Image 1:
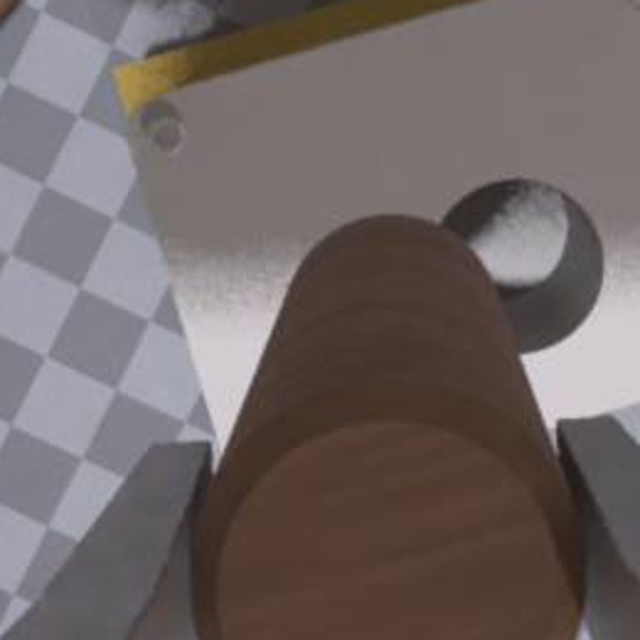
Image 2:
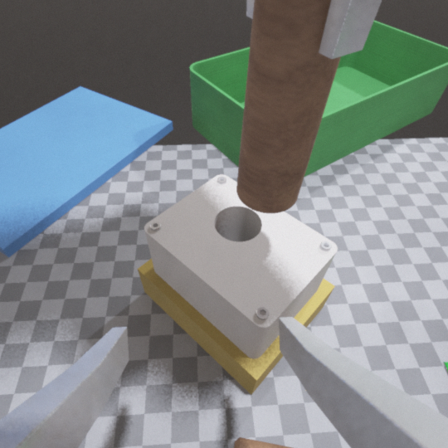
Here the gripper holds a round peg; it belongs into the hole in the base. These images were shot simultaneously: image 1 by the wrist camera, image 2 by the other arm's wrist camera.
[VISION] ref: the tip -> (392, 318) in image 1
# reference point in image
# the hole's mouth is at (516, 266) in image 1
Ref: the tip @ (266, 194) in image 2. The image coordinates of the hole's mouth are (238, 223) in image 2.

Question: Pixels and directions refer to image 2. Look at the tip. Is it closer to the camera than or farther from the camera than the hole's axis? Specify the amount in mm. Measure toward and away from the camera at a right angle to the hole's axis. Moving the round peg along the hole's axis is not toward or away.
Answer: Closer, 14 mm

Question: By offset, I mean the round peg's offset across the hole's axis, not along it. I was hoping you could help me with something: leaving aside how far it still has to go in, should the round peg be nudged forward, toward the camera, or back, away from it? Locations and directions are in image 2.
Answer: back

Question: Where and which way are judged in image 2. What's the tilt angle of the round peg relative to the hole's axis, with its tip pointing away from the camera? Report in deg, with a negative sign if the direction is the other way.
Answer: 1.0

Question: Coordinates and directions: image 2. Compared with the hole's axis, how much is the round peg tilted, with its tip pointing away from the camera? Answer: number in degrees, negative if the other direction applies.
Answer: 1.0

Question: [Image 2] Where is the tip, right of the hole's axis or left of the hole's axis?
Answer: Right

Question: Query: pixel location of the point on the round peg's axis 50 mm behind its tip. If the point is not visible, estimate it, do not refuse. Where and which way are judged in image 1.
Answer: (390, 458)

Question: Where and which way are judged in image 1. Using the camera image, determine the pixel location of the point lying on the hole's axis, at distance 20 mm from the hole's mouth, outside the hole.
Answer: (534, 295)

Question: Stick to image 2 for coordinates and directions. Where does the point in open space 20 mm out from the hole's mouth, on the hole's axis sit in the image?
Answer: (240, 194)

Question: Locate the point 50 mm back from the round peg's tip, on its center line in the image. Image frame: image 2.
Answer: (291, 65)

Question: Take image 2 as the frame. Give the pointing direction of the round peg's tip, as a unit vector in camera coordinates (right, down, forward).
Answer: [-0.02, 0.61, 0.79]

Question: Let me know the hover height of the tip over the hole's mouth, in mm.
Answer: 35 mm

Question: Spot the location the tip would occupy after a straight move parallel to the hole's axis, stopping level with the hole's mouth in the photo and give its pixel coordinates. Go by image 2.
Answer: (256, 247)

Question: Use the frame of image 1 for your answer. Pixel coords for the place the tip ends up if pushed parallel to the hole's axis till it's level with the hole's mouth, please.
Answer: (387, 263)
